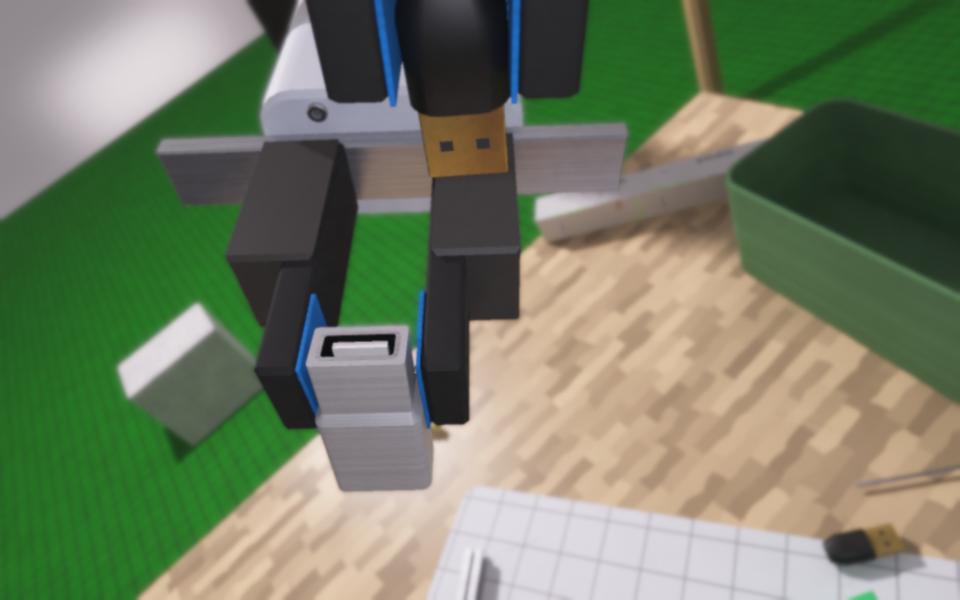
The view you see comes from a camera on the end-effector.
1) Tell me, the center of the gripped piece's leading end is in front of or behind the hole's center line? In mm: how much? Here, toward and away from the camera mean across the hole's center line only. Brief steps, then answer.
Tip at (468, 166), hole at (358, 345)
Gap along the axis ≈ 29.2 mm
Pushed straight in, it lands at (476, 305)
Its miss has a component of 22.5 px away from the viewer
Scale that way ≈ 3.88 px/mm
Offset = 22.5 / 3.88 = 5.8 mm
Answer: Behind, 5.8 mm
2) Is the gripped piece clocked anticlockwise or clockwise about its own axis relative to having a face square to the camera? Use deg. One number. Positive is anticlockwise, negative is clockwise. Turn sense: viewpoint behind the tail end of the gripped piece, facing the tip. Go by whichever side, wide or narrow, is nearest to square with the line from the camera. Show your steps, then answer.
Across its tip, its midline runs from (429, 169) to (507, 163)
Square to the camera, that would run from (429, 171) to (507, 161)
So it's rolled about 4° clockwise
Answer: -4
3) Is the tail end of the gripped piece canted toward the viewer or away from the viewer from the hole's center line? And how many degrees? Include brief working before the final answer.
If it were straight, the gripped piece would be seen about 60° from end-on
It's seen about 52° from end-on
Its tail end leans 60 - 52 = 8° toward the viewer, so its tip points away from the viewer
Answer: Toward, 8°
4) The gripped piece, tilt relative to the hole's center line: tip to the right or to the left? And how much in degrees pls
Right, 4°
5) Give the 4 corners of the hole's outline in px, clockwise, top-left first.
(324, 335), (396, 333), (393, 355), (319, 357)
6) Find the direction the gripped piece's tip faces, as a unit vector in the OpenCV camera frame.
[0.08, 0.64, 0.77]
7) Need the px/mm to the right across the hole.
5.8
